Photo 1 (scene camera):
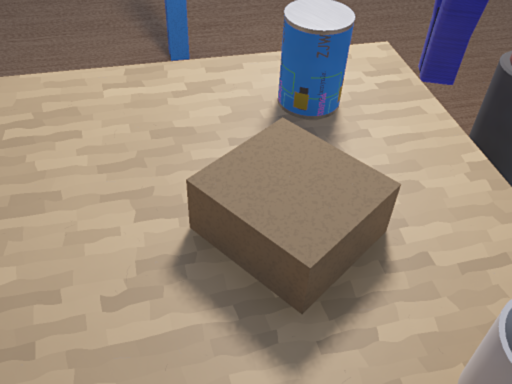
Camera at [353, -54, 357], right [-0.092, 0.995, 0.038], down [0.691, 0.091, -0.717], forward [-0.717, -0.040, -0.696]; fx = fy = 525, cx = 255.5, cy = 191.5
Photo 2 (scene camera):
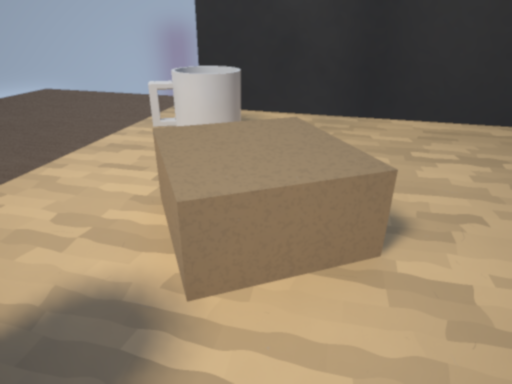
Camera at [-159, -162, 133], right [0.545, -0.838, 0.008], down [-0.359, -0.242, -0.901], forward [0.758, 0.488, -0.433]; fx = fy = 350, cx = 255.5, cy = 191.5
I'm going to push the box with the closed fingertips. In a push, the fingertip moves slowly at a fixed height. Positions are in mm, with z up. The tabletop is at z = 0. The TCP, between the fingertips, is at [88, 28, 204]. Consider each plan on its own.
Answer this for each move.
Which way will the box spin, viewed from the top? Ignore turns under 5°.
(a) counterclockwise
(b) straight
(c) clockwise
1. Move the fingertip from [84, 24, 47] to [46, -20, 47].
b
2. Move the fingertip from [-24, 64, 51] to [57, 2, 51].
c
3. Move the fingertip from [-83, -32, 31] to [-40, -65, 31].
a
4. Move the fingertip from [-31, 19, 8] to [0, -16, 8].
b
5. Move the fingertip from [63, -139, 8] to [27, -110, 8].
c
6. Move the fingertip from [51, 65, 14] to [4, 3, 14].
a
